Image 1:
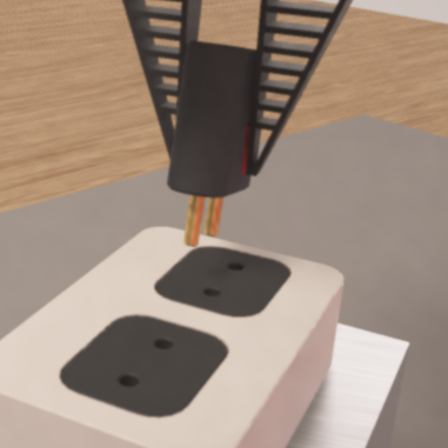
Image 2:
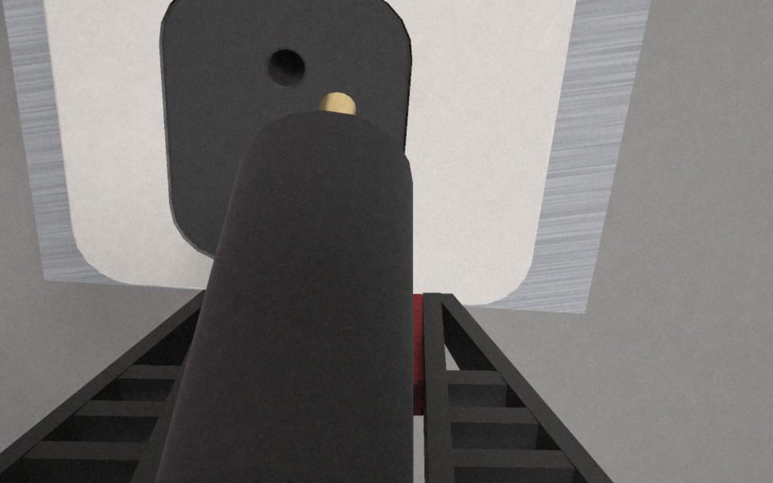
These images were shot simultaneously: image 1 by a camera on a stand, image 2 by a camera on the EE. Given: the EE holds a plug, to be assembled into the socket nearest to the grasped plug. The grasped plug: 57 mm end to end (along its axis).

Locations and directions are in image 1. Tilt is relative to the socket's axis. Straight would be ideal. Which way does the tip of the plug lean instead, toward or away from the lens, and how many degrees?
Toward the lens, 13°
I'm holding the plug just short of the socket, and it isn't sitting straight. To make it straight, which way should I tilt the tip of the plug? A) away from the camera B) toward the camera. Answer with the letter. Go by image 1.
A
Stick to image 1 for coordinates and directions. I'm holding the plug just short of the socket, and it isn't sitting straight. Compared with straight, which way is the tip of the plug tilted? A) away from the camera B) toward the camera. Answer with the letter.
B
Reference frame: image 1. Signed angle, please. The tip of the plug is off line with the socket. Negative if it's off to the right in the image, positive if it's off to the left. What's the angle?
4°
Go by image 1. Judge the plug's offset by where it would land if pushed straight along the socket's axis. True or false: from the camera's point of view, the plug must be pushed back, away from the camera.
False
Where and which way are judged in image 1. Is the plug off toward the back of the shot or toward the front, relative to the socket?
Toward the back
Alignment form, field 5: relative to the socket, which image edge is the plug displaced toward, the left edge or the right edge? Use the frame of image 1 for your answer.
Left edge
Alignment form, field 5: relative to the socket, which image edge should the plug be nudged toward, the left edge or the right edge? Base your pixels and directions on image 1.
Right edge
